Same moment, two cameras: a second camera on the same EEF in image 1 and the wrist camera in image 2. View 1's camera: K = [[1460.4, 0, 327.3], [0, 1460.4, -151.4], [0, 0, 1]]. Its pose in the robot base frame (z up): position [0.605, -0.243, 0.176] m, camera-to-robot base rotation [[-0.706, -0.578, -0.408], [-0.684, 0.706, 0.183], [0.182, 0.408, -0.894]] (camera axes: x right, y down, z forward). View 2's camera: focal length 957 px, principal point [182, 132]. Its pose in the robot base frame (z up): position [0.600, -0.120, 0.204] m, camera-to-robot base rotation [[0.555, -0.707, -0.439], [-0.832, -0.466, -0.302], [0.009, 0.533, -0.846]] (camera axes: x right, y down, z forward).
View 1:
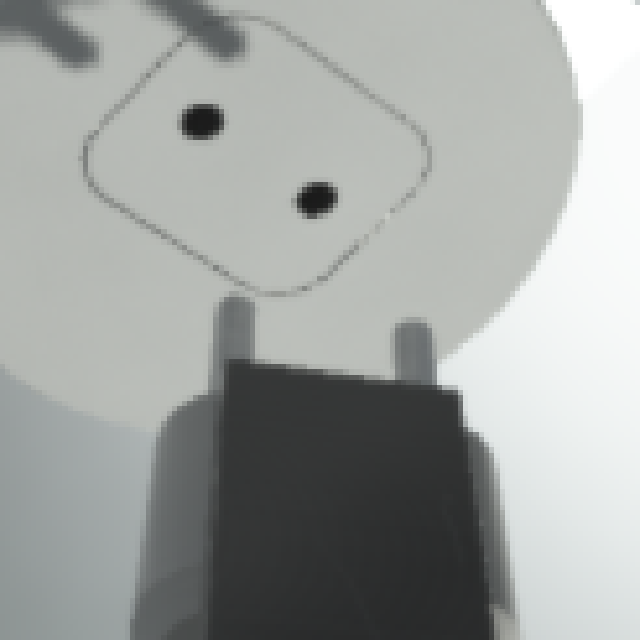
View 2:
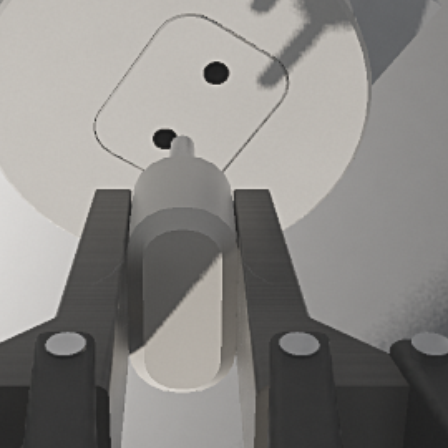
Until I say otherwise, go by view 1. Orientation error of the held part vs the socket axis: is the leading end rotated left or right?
Right
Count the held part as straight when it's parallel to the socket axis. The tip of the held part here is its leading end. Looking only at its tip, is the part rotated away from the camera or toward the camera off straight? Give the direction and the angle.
Away from the camera, 3°
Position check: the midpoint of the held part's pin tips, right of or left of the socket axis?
Right
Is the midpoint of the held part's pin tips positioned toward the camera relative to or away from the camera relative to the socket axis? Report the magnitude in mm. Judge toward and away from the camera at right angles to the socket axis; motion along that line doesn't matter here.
Away, 3 mm
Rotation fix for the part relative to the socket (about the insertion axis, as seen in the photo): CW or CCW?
CW
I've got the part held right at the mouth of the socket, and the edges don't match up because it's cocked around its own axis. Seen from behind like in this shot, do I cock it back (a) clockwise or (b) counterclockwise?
a
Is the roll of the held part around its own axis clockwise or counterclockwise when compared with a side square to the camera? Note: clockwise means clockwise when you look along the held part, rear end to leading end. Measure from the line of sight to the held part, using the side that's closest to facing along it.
Clockwise
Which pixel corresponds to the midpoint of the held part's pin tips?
[324, 320]
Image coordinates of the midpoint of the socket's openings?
[260, 161]
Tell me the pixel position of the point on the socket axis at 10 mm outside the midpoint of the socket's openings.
[272, 214]
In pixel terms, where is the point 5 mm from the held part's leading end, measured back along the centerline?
[324, 353]
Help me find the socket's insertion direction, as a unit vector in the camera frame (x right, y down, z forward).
[-0.18, -0.41, 0.89]
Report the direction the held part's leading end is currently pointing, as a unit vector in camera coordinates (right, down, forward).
[-0.01, -0.39, 0.92]
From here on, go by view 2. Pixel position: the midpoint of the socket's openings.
[190, 106]
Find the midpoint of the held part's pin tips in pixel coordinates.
[182, 191]
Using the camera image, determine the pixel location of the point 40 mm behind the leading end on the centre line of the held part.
[182, 308]
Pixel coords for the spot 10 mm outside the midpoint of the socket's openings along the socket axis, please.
[190, 132]
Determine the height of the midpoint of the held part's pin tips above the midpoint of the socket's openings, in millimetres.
25 mm
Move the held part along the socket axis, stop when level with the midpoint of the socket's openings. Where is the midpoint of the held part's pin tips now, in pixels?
[181, 121]
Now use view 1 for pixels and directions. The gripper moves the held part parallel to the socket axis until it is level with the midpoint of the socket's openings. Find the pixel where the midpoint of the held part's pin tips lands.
[287, 175]
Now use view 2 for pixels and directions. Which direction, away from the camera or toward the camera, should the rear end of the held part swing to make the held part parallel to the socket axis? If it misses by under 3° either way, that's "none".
Away
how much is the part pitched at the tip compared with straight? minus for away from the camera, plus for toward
-10°
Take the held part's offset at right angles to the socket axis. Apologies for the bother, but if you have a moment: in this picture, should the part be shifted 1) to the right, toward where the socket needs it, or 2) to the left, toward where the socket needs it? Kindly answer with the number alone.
1
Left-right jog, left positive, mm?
-2 mm
